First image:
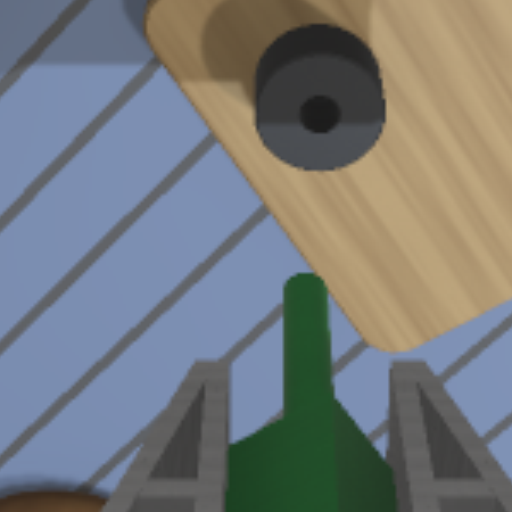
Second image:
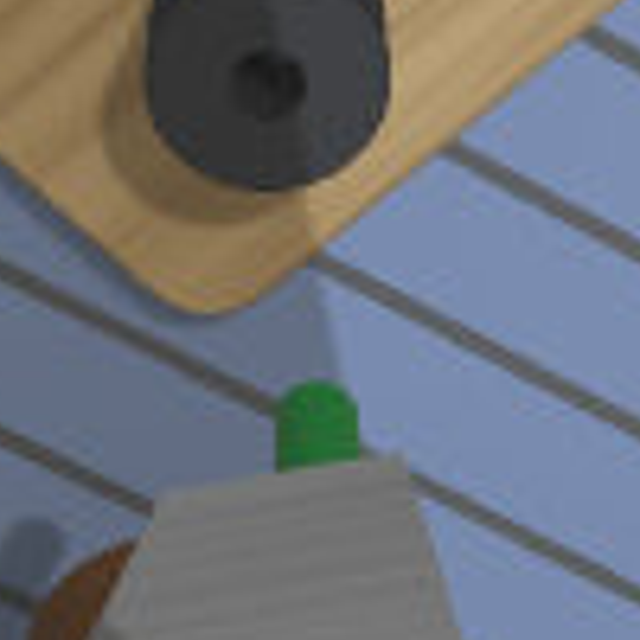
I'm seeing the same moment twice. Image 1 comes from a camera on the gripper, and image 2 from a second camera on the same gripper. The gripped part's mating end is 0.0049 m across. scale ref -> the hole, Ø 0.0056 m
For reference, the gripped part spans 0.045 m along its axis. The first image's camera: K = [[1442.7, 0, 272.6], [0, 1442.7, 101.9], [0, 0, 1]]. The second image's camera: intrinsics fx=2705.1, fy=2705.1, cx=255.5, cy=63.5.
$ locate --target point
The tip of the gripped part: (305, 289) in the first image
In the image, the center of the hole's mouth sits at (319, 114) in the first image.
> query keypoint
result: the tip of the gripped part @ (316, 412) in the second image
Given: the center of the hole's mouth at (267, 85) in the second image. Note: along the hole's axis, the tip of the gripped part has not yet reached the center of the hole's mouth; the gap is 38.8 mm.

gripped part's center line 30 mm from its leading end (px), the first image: (311, 471)
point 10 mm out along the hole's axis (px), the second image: (268, 150)
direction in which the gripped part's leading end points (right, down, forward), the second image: [0.00, -0.43, 0.90]
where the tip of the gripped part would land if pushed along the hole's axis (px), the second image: (305, 113)
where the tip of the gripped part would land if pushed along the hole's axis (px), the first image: (299, 129)
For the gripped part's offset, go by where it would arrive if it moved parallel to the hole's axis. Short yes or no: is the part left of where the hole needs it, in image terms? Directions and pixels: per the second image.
No
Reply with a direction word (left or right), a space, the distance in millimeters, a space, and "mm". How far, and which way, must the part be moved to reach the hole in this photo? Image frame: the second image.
left 3 mm
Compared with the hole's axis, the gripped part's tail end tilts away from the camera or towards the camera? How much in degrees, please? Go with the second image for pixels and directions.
Can't tell exactly from this view: somewhere between 4 degrees towards and 24 degrees away. A closer look or another angle would help.
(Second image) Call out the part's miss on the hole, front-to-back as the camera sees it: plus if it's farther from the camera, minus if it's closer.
+2 mm
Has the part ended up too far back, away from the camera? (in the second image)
Yes
